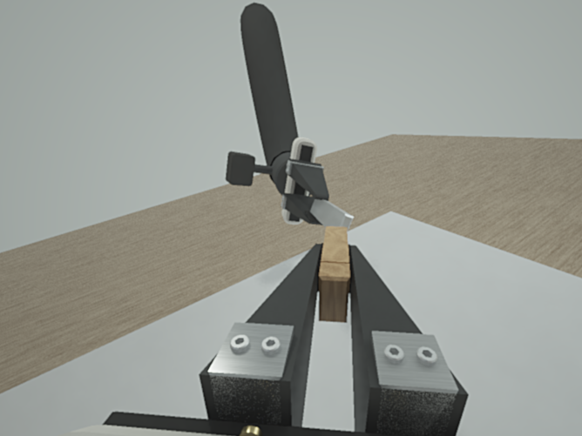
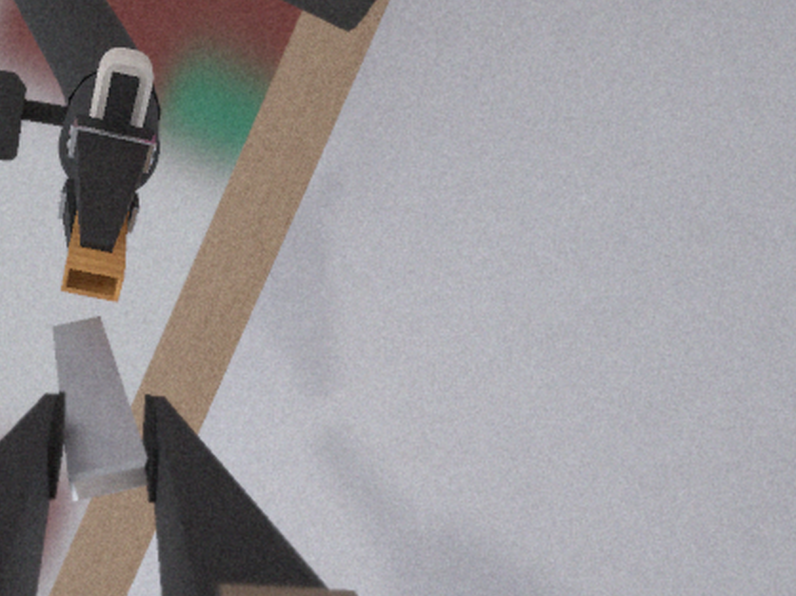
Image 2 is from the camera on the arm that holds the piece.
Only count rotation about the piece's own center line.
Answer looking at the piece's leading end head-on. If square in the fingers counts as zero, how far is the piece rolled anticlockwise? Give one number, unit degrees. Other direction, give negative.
-12

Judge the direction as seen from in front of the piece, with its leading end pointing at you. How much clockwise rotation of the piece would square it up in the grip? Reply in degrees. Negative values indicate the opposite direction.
-12

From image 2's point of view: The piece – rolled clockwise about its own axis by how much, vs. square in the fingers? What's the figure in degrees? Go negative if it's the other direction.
-12

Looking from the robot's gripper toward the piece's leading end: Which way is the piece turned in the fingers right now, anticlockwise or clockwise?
Anticlockwise

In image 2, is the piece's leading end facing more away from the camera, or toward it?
Away
